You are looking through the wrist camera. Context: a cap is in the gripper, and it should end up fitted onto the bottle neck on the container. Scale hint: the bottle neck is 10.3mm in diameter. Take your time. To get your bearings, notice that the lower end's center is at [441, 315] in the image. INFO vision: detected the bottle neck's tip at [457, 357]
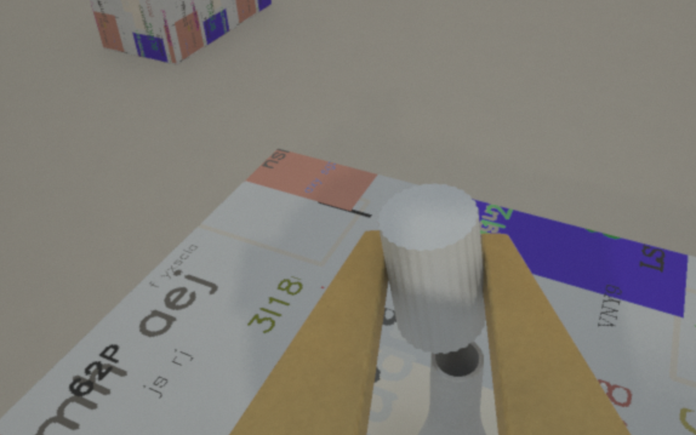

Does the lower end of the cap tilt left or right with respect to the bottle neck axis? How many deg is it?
Right, 6°
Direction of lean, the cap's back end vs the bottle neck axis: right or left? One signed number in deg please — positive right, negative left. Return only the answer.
-6
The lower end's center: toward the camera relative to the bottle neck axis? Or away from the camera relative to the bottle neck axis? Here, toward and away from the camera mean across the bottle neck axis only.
Away
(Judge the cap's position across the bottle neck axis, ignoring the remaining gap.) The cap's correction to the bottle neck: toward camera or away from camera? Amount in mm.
Toward camera, 3 mm.
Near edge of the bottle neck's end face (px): [456, 381]
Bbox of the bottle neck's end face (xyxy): [430, 335, 484, 381]
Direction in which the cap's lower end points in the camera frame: [0.11, 0.85, 0.51]
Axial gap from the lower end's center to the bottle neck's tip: 8 mm
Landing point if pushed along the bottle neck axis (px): [440, 344]
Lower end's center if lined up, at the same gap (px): [458, 327]
